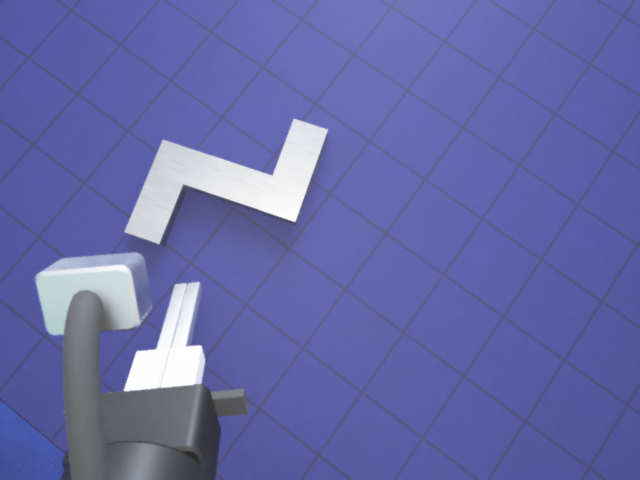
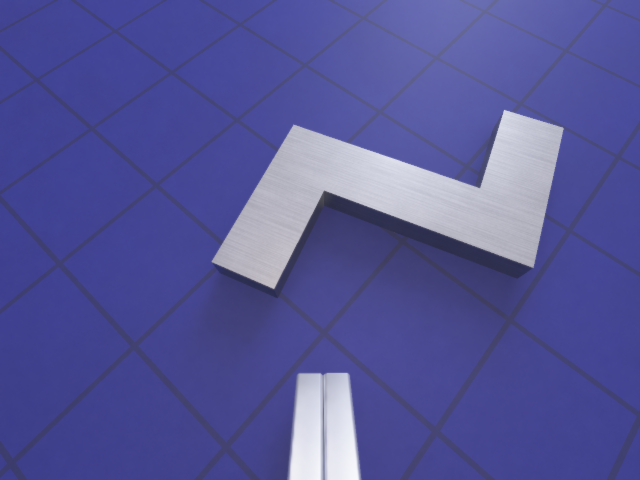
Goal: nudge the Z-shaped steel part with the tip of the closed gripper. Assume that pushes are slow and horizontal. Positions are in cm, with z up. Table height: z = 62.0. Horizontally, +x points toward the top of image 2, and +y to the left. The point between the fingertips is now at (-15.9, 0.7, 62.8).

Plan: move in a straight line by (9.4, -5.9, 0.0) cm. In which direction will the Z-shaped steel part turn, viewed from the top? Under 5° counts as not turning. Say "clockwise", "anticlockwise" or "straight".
anticlockwise
